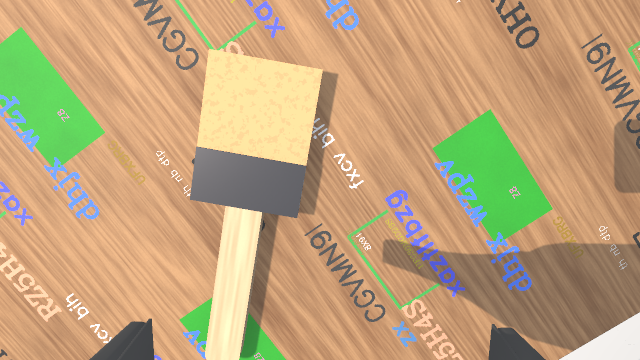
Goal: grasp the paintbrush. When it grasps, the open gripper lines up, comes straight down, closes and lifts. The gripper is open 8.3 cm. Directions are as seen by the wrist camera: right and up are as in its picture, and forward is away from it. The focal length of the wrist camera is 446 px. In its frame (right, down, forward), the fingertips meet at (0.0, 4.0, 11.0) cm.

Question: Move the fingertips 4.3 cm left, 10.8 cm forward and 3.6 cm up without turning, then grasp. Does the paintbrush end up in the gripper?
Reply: Yes.
